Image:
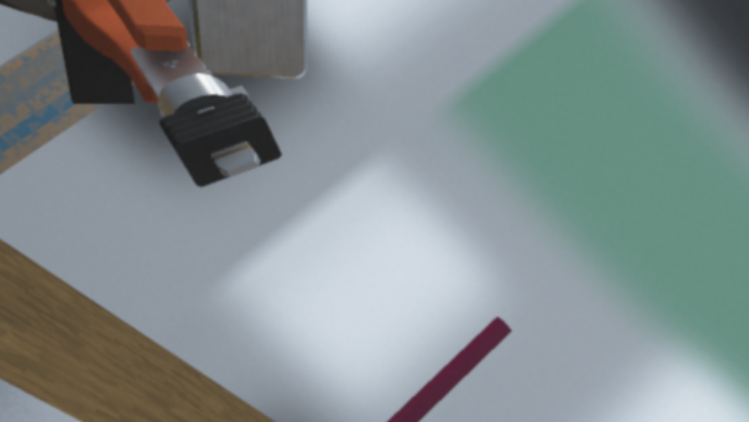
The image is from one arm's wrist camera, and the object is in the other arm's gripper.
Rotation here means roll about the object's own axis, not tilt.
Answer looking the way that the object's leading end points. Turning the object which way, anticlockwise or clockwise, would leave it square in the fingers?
anticlockwise
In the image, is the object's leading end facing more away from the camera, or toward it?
toward
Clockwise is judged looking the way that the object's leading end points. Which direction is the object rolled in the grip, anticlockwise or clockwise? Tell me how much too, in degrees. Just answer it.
20° clockwise
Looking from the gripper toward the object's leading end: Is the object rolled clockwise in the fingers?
yes
